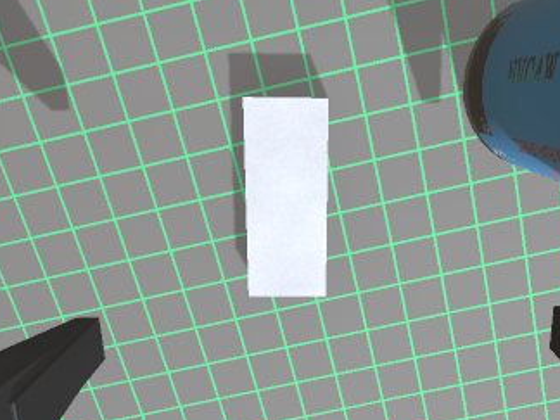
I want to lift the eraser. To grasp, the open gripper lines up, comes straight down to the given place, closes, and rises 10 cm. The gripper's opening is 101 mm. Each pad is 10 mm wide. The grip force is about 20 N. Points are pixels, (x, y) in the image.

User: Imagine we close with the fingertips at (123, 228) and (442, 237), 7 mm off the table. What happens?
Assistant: It's held firmly, and lifts cleanly.
